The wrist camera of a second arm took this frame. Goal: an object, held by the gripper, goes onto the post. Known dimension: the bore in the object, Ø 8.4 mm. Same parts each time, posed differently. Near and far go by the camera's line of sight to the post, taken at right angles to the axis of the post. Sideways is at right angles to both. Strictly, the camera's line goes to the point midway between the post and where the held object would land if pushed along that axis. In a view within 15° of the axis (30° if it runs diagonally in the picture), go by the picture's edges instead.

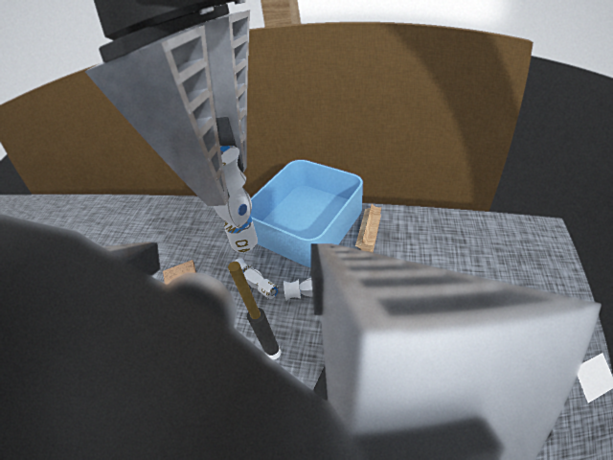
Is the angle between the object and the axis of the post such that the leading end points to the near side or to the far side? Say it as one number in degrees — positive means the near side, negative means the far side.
2.2
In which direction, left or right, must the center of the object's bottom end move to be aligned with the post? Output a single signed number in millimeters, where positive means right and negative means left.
-11
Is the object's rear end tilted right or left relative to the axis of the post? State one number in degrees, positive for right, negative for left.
1.3
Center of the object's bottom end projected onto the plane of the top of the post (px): (250, 261)
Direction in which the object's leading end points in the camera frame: [0.10, 0.72, 0.68]
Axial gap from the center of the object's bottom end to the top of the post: 18 mm

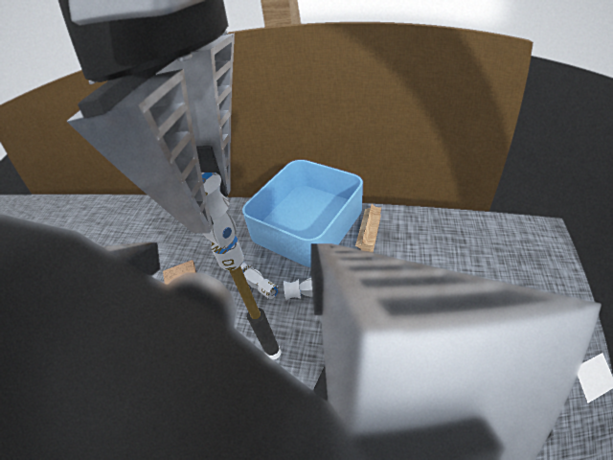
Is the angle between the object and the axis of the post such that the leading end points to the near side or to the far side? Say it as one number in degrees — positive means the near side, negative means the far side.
0.0
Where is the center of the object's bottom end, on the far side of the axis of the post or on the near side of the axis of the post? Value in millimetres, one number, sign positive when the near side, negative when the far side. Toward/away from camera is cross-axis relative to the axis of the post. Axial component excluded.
0
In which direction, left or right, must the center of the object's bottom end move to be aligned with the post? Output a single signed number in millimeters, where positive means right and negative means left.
0
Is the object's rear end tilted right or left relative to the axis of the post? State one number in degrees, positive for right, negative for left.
0.0
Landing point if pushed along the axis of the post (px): (234, 266)
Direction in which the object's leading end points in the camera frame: [0.11, 0.69, 0.71]
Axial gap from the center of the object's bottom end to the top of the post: 6 mm

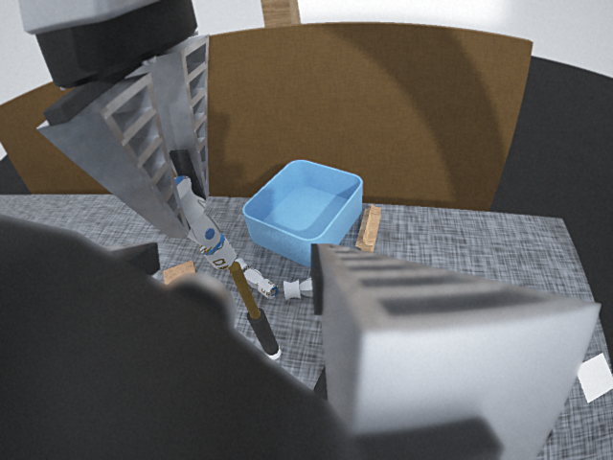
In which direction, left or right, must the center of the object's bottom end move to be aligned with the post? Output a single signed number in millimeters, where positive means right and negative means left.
4
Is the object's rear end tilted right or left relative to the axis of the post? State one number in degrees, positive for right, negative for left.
-10.5
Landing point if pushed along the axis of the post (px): (228, 268)
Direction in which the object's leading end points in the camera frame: [0.27, 0.61, 0.74]
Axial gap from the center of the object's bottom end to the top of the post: 10 mm
